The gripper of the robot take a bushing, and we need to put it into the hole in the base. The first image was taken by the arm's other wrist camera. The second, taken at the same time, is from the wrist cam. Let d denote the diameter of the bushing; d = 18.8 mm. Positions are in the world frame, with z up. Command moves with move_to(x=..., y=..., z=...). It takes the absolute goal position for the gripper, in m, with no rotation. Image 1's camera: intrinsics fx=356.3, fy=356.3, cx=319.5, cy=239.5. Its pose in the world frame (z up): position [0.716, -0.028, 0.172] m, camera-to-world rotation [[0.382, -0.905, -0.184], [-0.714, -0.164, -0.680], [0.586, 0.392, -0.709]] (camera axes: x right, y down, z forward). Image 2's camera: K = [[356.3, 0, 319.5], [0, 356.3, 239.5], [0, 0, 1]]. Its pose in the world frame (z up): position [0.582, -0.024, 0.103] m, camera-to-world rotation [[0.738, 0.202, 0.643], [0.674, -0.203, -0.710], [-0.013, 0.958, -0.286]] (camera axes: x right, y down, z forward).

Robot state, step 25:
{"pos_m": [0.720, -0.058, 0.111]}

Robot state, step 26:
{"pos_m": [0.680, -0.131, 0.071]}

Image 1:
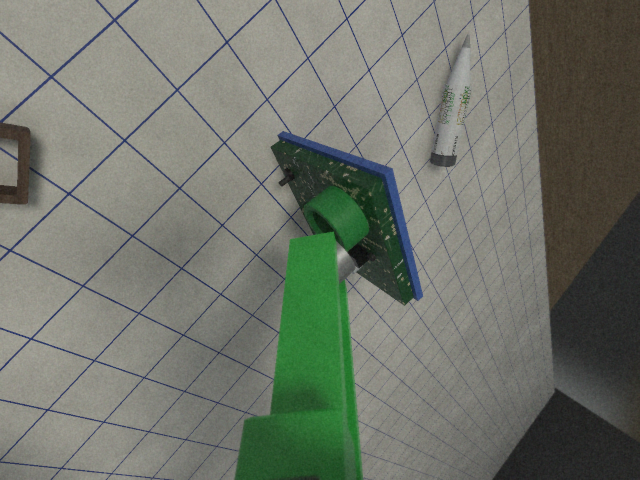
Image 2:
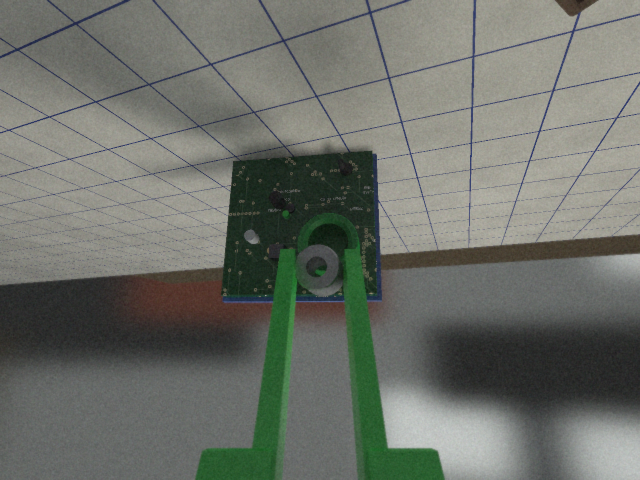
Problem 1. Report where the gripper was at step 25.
[0.720, -0.058, 0.111]
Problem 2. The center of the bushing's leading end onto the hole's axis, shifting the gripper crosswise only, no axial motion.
move_to(x=0.680, y=-0.130, z=0.054)
